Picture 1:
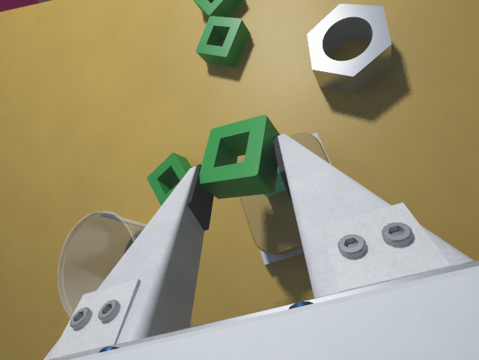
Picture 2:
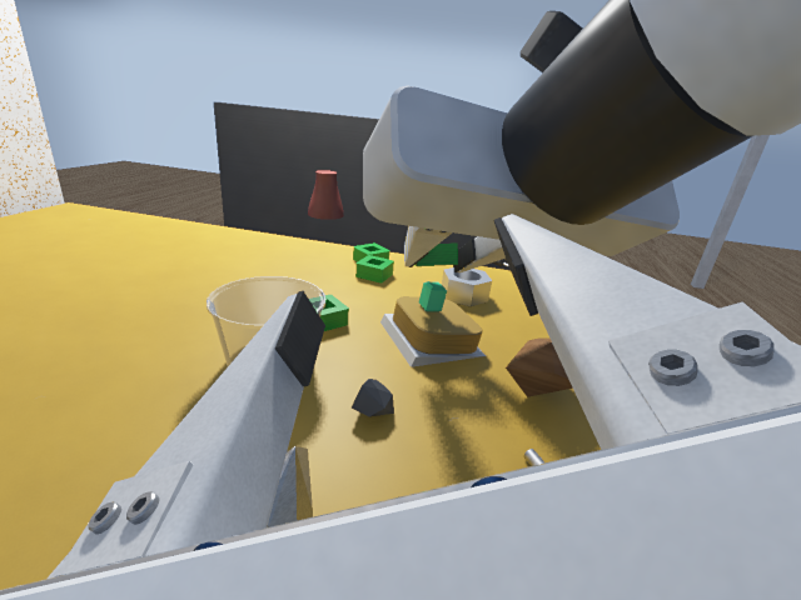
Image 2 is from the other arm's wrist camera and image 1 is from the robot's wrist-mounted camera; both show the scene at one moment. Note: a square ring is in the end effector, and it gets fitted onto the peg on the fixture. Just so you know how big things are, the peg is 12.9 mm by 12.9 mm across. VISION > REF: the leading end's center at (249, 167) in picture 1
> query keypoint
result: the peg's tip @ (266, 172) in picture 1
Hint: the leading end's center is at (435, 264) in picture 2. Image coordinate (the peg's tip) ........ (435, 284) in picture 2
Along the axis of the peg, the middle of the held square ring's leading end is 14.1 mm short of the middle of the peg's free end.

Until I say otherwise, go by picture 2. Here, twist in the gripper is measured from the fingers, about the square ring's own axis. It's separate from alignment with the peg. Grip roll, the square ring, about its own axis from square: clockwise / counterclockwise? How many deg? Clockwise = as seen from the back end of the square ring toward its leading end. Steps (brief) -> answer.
Across its leading end, its midline runs from (415, 265) to (455, 263)
Square in the fingers, that would run from (416, 266) to (453, 263)
So it's rolled about 19° clockwise
Answer: 19 degrees clockwise
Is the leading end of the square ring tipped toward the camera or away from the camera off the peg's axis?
Toward
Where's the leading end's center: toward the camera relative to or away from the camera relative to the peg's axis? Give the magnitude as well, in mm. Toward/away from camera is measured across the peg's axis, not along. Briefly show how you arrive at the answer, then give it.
Picture 2: leading end at (435, 264), peg at (435, 284)
Picture 1: leading end at (249, 167), peg at (266, 172)
Let g be the gap along the axis, d the offset away from picture 2's camera, and s the offset to the right in picture 2
s ≈ -4.0 mm
In picture 2 it looks 12.6 mm out along the axis: 0.95 g + 0.32 d = 12.6
In picture 1 it looks -4.1 mm across the axis (right is positive): 0.77 d + 0.64 s = -4.1
Solving: g = 13.9 mm, d = -2.0 mm
Answer: 2.0 mm toward
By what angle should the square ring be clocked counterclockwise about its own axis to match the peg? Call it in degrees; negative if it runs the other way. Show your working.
Across its leading end, its midline runs from (415, 265) to (455, 263)
Matched to the peg, that would run from (416, 266) to (452, 263)
So it's rolled about 21° clockwise
Answer: +21
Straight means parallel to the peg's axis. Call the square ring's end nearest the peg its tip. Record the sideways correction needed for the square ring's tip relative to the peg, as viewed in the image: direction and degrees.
Left, 17°
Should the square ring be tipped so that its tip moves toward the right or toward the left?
Its tip should move toward the left.
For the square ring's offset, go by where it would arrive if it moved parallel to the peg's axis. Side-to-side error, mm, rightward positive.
-4.0 mm
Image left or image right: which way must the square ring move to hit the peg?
Image right
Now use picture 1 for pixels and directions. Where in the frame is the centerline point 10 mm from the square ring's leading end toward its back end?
(237, 154)
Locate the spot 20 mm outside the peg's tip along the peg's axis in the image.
(255, 159)
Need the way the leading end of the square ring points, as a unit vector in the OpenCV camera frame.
[0.51, 0.47, 0.72]
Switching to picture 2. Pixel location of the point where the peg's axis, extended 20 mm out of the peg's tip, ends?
(443, 257)
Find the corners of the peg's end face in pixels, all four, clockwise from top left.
(427, 281), (438, 282), (444, 287), (433, 286)
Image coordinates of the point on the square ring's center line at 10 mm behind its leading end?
(434, 250)
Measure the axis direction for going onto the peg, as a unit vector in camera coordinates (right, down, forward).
[-0.21, 0.90, 0.37]
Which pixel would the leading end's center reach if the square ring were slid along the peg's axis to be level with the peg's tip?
(430, 283)
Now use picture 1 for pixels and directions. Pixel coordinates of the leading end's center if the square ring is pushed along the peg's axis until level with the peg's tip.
(257, 175)
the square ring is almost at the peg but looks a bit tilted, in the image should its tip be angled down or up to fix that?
its tip should be angled up.
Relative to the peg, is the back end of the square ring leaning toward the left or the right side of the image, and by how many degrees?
Toward the left side, 14 degrees
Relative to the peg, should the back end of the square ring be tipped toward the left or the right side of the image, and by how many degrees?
Toward the right side, 14 degrees
